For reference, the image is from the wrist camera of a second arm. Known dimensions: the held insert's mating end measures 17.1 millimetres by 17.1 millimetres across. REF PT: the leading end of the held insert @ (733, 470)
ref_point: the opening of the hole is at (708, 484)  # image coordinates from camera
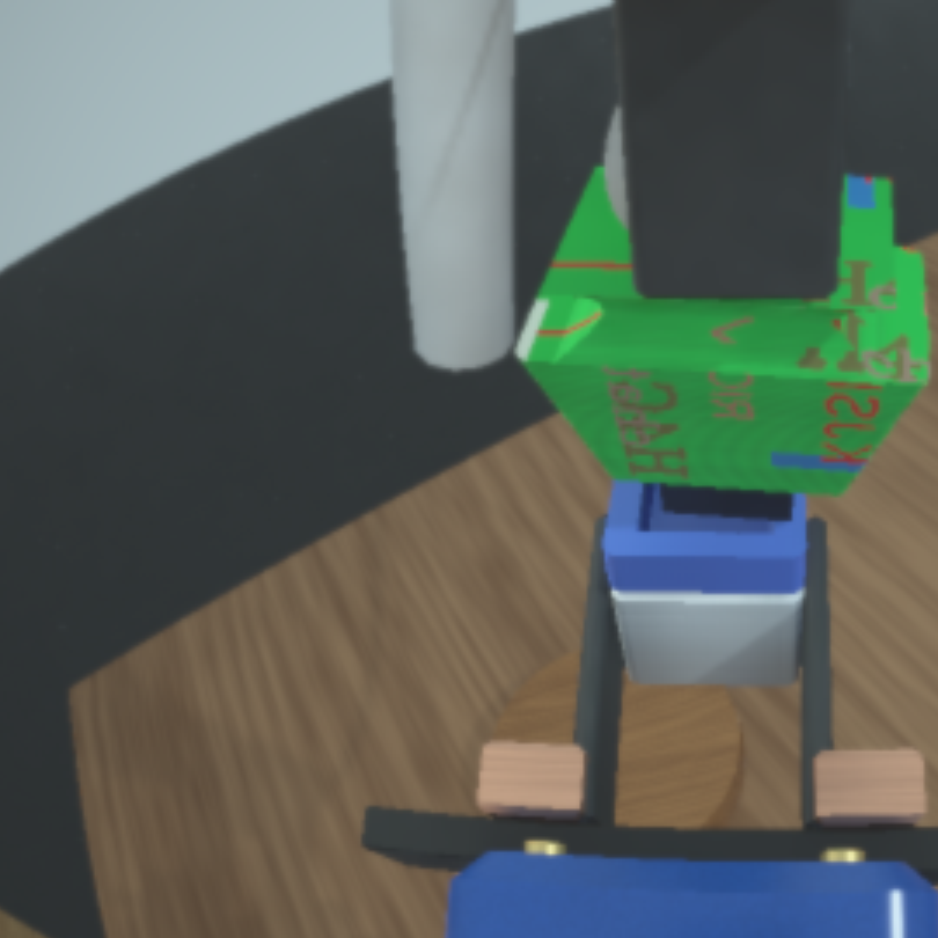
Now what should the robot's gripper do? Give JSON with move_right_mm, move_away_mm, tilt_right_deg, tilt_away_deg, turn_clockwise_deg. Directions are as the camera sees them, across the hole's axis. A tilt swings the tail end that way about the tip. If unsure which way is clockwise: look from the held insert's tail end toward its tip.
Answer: {"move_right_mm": -3.6, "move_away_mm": 0.3, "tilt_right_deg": 0, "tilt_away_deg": 7, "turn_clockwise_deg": -4}

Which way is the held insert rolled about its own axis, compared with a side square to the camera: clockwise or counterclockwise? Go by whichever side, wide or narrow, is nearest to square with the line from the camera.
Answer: clockwise

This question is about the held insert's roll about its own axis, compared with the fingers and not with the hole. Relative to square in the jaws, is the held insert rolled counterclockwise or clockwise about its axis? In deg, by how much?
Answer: 4.3 degrees clockwise

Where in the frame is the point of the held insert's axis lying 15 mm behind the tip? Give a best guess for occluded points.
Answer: (731, 393)

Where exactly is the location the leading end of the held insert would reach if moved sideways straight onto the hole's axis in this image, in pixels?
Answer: (707, 470)

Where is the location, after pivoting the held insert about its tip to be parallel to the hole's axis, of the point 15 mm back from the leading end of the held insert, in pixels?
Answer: (731, 384)

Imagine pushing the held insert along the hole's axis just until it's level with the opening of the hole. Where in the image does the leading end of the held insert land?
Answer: (734, 485)
